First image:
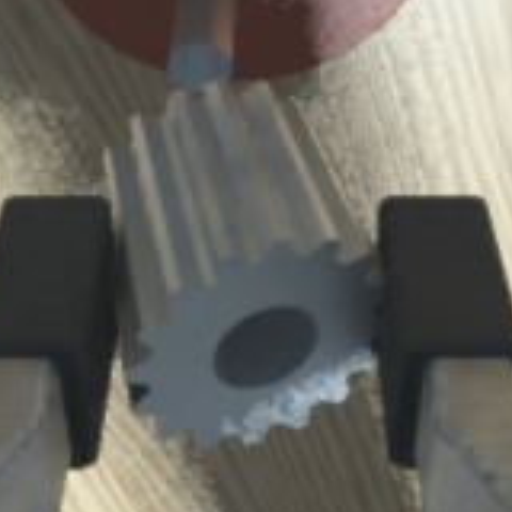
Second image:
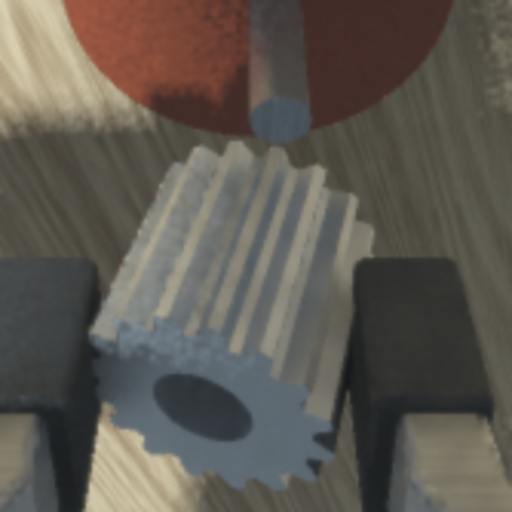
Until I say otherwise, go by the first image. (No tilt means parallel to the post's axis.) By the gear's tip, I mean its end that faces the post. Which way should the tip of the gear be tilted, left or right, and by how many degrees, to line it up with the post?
Right, 17 degrees

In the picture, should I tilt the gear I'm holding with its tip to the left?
No

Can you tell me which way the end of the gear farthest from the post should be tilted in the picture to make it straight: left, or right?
Left

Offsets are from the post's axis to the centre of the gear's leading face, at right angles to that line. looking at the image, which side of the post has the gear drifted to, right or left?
right

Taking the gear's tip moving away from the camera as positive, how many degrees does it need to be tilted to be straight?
-3°

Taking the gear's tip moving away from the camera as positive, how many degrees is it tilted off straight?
3°

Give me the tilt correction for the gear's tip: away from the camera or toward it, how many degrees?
Toward the camera, 3°
